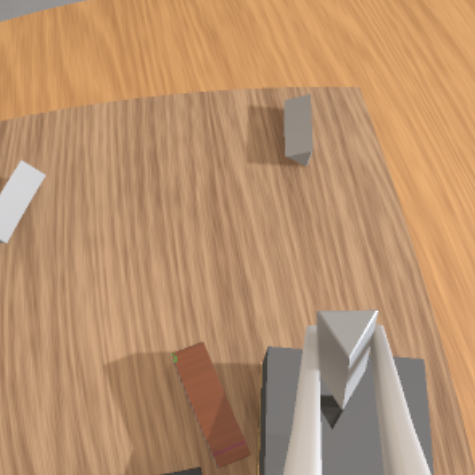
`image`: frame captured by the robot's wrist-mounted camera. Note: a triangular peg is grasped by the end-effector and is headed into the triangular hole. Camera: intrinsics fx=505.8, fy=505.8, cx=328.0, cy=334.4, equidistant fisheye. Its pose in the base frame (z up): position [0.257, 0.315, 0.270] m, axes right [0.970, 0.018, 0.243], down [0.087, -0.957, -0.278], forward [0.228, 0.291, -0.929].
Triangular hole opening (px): [331, 406]
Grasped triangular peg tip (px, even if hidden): [341, 384]
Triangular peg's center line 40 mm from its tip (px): [348, 328]
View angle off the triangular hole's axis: 22 deg
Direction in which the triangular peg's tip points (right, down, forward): [-0.02, 0.44, 0.90]
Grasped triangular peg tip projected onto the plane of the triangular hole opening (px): [311, 421]
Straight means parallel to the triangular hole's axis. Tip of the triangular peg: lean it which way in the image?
Left
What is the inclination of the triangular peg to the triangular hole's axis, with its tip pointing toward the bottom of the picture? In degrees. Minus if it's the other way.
1
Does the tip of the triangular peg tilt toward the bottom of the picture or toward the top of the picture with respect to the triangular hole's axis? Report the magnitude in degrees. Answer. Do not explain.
Down, 1 deg
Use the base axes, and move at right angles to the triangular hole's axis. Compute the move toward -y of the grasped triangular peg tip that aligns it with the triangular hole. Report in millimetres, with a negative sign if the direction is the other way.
-6.5
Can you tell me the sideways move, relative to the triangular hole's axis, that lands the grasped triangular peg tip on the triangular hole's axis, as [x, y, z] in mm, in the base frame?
[8.6, 6.5, -1.0]
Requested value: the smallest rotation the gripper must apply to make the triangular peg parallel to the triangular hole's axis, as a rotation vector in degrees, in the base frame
[1, 13, -2]
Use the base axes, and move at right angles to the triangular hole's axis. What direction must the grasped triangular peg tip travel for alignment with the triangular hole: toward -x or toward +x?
+x
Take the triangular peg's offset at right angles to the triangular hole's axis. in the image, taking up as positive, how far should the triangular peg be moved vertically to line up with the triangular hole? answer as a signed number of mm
+6.8 mm
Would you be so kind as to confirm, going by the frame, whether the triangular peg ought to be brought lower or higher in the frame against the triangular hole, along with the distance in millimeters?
Higher, 6.8 mm
